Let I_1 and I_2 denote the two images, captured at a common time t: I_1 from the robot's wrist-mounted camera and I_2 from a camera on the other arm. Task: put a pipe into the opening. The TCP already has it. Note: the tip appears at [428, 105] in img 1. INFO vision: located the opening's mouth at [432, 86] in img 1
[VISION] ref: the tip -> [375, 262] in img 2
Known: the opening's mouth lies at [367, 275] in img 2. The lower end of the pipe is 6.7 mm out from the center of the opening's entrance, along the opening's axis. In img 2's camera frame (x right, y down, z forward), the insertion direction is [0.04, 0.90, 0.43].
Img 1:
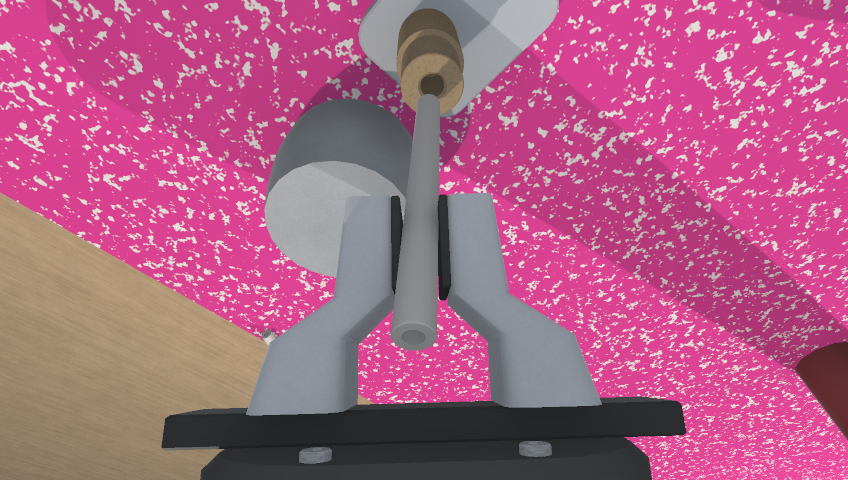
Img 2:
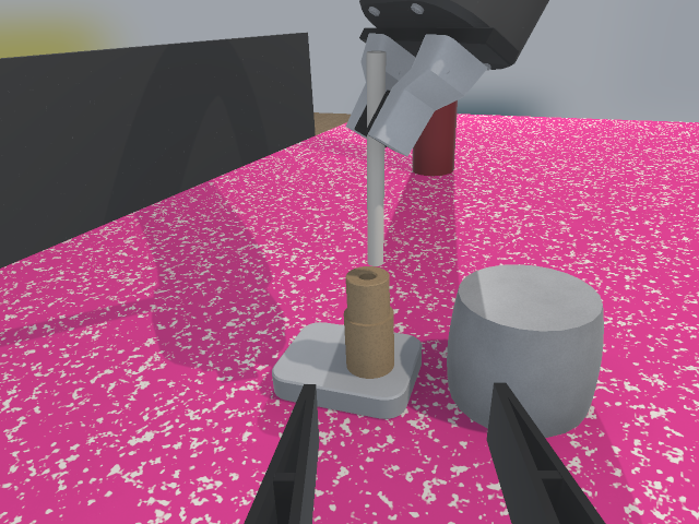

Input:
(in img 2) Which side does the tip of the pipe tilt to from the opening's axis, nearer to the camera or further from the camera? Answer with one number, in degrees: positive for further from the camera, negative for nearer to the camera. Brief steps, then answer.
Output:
If it were straight, the pipe would be seen about 65° from end-on
It's seen about 62° from end-on
Its back end leans 65 - 62 = 3° nearer to the camera, so its tip points further from the camera
Answer: 3

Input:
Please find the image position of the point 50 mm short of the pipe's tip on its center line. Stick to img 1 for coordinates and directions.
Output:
[423, 187]

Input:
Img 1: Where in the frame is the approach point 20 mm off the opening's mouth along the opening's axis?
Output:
[434, 110]

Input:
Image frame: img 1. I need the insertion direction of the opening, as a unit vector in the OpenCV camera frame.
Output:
[-0.02, -0.64, 0.77]

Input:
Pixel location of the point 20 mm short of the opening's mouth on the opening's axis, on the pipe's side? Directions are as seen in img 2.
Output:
[366, 237]

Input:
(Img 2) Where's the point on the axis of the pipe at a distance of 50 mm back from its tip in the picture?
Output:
[375, 162]

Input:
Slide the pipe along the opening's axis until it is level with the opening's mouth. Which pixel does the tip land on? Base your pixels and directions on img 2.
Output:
[375, 274]

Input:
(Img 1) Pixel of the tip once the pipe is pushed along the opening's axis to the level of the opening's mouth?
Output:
[427, 97]

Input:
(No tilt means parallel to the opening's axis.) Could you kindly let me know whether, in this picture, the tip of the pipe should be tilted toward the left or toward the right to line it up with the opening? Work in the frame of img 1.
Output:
The tip should be tilted toward the left.
